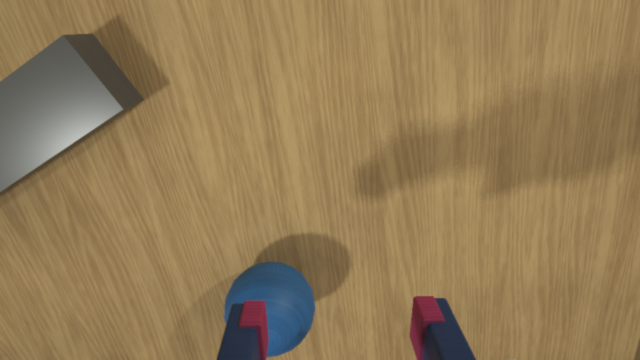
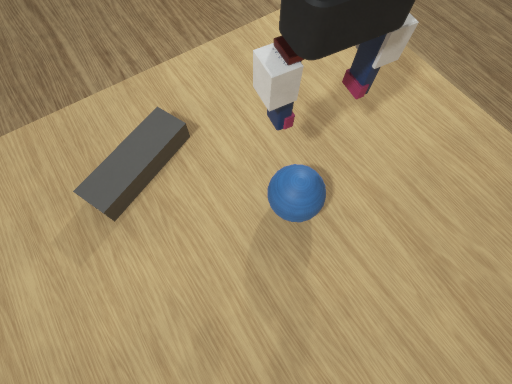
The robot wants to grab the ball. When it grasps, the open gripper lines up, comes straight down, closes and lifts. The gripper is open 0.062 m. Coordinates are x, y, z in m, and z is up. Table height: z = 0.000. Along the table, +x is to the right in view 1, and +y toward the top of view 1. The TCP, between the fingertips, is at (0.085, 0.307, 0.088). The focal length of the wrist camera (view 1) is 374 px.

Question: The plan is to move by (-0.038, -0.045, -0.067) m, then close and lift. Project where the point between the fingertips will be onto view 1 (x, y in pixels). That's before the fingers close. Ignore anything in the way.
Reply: (270, 298)

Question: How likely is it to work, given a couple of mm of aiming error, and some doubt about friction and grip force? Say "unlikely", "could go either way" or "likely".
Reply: likely
